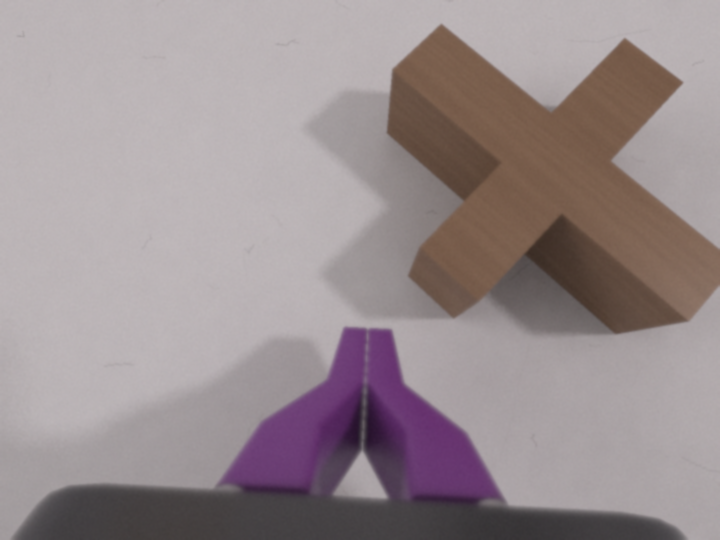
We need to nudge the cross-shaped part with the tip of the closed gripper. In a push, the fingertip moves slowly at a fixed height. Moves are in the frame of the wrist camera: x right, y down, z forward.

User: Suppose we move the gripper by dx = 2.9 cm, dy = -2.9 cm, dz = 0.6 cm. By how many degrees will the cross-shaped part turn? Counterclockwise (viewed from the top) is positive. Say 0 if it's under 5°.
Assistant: 0
